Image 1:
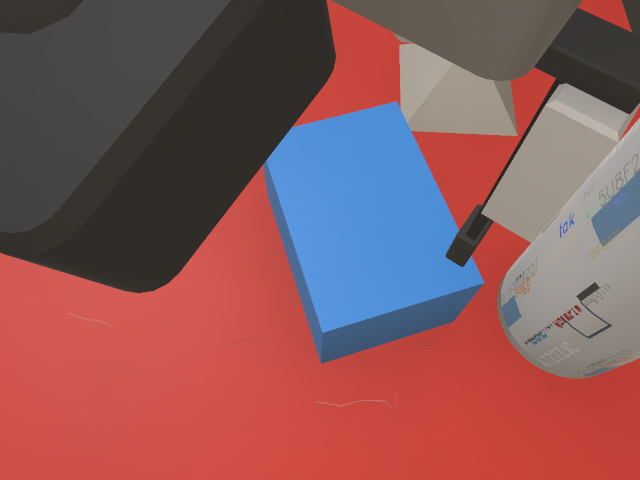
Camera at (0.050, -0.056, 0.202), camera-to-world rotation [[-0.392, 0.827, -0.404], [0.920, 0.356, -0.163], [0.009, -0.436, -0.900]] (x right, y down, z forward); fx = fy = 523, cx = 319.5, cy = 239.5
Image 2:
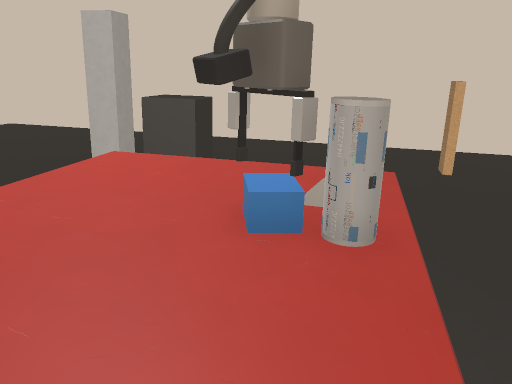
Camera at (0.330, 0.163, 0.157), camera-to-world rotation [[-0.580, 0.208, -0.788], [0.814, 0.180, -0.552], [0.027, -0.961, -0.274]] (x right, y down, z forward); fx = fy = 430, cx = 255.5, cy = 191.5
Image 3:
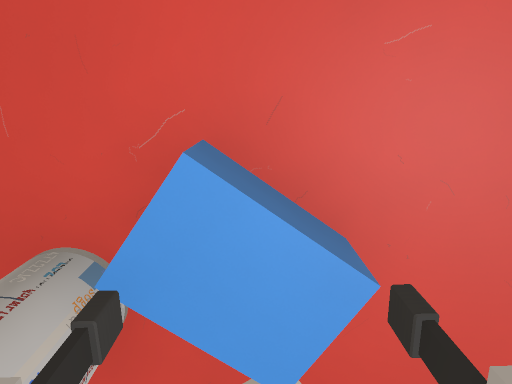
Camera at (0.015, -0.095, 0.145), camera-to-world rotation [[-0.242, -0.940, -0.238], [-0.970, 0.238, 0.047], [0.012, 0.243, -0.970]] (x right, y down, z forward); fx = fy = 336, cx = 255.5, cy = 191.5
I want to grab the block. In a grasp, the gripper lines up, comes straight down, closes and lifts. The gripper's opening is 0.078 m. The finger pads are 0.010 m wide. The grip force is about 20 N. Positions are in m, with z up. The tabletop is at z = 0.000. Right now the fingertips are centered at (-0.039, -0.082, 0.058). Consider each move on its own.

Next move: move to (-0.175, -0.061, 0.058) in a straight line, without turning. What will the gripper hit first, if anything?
Nothing

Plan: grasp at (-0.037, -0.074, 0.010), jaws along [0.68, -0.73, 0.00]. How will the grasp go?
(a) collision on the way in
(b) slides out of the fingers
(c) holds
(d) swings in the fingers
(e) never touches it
c

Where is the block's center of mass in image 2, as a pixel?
(270, 201)

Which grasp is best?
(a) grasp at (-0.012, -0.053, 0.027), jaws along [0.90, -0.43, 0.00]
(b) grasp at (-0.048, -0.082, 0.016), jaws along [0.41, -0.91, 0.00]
(b)

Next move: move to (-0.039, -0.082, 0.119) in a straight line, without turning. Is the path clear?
Yes

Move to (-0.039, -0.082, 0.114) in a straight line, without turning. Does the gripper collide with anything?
No

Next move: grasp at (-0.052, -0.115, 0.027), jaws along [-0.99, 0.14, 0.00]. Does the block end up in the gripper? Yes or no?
No

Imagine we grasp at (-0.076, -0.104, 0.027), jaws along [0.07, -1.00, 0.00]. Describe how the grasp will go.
It slips out as the fingers close.

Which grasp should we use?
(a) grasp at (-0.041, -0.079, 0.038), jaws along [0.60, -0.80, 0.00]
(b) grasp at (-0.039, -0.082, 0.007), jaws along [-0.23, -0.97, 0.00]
(a)

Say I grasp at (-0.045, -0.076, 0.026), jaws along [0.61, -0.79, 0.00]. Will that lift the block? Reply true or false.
true

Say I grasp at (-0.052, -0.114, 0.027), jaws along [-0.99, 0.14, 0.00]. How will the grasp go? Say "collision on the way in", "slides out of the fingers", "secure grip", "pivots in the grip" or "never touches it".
slides out of the fingers

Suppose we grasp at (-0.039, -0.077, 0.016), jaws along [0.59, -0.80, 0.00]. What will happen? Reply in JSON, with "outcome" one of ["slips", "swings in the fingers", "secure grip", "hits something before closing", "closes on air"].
{"outcome": "secure grip"}

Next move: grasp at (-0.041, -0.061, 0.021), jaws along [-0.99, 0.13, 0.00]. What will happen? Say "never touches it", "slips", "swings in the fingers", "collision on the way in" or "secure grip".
collision on the way in
